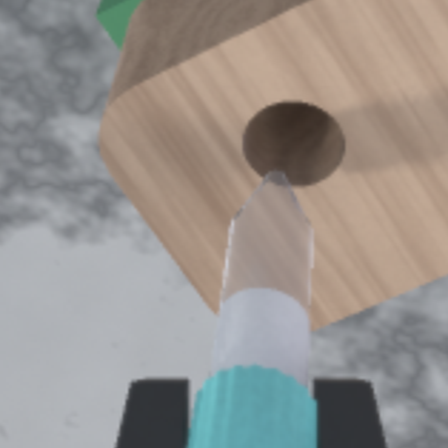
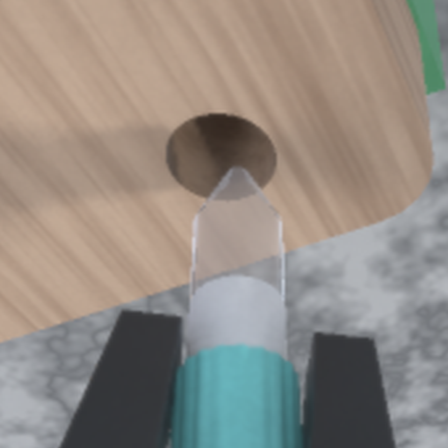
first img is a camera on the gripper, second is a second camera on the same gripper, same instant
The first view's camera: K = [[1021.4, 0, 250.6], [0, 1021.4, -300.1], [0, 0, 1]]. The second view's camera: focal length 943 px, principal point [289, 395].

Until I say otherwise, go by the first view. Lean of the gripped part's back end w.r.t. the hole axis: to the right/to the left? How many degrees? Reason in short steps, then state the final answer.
Tip at [276, 178]
30 mm back along its center line: [258, 382]
If it were straight, that would be at [268, 378]
The difference has a component of 10.3 px to the left
At about 9.15 px/mm, that's 10.3 / 9.15 = 1.1 mm
Its back end leans asin(1.1 / 30) = 2° that way, so its tip points to the right
Answer: Left, 2 degrees
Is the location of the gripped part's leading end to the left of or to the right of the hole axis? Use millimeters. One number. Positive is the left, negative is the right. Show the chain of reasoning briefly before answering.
Tip at [276, 178], hole at [293, 144]
Gap along the axis ≈ 4.7 mm
Pushed straight in, it lands at [277, 154]
Its miss has a component of 16.1 px to the left
Scale that way ≈ 7.07 px/mm
Offset = 16.1 / 7.07 = 2.3 mm
Answer: 2.3
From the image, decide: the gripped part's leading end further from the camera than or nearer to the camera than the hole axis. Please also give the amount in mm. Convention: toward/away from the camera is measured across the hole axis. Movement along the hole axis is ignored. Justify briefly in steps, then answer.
The first view: tip at [276, 178], hole at [293, 144]
The second view: tip at [238, 175], hole at [221, 159]
Let g be the gap along the axis, d the offset away from the first view's camera, and s the offset to the right in the first view
s ≈ -2.3 mm
In the first view it looks 4.3 mm out along the axis: 0.64 g + 0.77 d + 0.01 s = 4.3
In the second view it looks 1.8 mm out along the axis: 0.65 g - 0.76 d = 1.8
Solving: g = 4.7 mm, d = 1.7 mm
Answer: Further, 1.7 mm
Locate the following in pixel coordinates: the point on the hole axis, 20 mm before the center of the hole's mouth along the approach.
[291, 258]
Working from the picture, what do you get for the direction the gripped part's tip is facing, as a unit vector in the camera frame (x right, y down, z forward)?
[0.09, -0.30, 0.95]
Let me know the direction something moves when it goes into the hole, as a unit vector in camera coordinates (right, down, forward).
[0.05, -0.28, 0.96]
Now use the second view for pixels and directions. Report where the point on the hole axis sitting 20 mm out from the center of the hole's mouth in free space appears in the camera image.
[212, 271]
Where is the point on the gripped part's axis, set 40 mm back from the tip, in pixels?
[236, 436]
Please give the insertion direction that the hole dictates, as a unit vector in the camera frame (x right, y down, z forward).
[0.01, -0.81, 0.58]
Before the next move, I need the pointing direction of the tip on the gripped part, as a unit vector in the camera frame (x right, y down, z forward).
[-0.03, -0.80, 0.60]
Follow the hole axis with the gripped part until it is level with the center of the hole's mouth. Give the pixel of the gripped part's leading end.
[239, 150]
